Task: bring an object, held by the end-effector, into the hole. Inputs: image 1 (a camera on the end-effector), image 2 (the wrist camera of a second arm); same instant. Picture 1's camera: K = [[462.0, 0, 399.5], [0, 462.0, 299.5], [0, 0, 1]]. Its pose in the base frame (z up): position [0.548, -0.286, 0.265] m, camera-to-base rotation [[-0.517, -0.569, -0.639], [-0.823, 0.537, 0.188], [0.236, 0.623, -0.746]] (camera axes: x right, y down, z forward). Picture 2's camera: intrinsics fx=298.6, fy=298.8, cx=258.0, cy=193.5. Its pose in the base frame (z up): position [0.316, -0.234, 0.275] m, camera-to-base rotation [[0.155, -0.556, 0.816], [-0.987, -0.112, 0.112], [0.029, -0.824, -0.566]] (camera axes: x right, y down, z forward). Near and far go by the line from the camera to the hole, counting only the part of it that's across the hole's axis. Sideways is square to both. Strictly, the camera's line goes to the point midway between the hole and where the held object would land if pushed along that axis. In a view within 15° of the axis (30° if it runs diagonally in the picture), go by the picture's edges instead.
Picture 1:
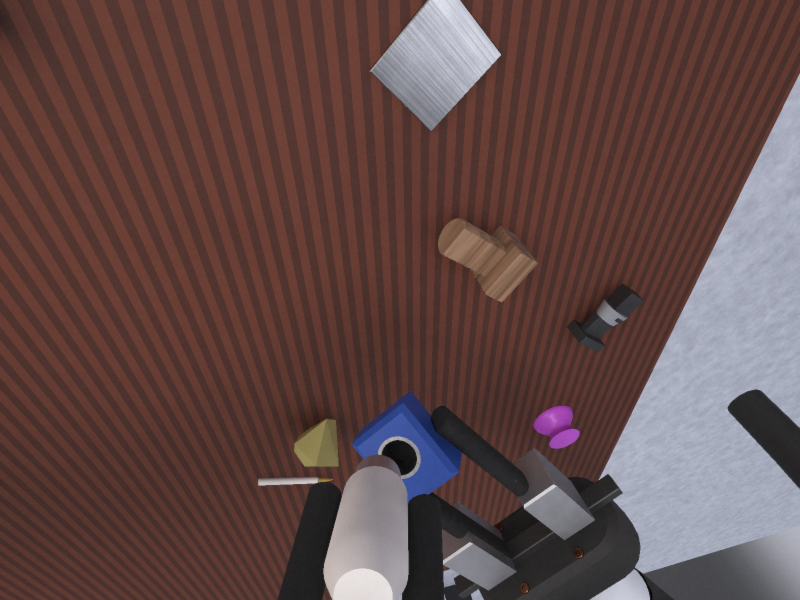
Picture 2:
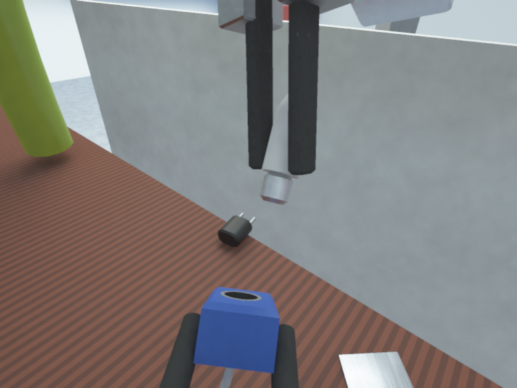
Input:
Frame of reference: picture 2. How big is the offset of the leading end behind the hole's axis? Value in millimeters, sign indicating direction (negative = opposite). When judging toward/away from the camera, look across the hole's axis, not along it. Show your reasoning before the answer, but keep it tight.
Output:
Picture 2: leading end at (272, 202), hole at (241, 295)
Picture 1: leading end at (378, 473), hole at (399, 457)
Let g be the gap along the axis, d the offset away from picture 2's camera, and s the offset to the right in picture 2
s ≈ 8.9 mm
In picture 2 it looks 43.0 mm out along the axis: 0.98 g + 0.19 d - 0.01 s = 43.0
In picture 1 it looks -3.8 mm across the axis (right is positive): -0.88 d + 0.48 s = -3.8
Solving: g = 42.2 mm, d = 9.2 mm
Answer: 9.2
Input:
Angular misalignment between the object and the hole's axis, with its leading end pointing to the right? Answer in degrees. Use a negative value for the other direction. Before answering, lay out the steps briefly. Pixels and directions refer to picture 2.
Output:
Leading end at (272, 202)
20 mm back along its center line: (283, 161)
If it were straight, that would be at (277, 161)
The difference has a component of 5.0 px to the right
At about 2.09 px/mm, that's 5.0 / 2.09 = 2.4 mm
Its back end leans asin(2.4 / 20) = 7° that way, so its leading end points to the left
Answer: -7
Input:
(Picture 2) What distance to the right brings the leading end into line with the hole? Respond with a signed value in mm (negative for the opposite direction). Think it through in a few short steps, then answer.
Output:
Leading end at (272, 202), hole at (241, 295)
Gap along the axis ≈ 42.1 mm
Pushed straight in, it lands at (261, 294)
Its miss has a component of 20.3 px to the right
Scale that way ≈ 2.28 px/mm
Offset = 20.3 / 2.28 = 8.9 mm
Answer: -8.9
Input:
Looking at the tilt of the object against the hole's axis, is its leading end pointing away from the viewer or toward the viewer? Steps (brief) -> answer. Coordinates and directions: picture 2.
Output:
Leading end at (272, 202)
20 mm back along its center line: (283, 161)
If it were straight, that would be at (277, 161)
The difference has a component of 1.3 px toward the viewer
At about 0.53 px/mm, that's 1.3 / 0.53 = 2.5 mm
Its back end leans asin(2.5 / 20) = 7° that way, so its leading end points away from the viewer
Answer: Away
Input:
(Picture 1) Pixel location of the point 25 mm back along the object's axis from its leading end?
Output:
(372, 519)
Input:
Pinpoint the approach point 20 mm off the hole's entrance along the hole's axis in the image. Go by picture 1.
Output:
(388, 480)
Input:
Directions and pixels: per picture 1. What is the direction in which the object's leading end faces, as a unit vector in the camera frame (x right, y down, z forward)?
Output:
[0.01, -0.09, 1.00]
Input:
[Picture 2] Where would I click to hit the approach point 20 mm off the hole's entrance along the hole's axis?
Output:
(247, 248)
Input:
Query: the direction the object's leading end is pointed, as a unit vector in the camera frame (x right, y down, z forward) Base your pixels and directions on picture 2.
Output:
[-0.24, 0.97, -0.02]
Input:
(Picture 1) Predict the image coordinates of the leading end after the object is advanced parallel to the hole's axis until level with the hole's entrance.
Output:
(402, 426)
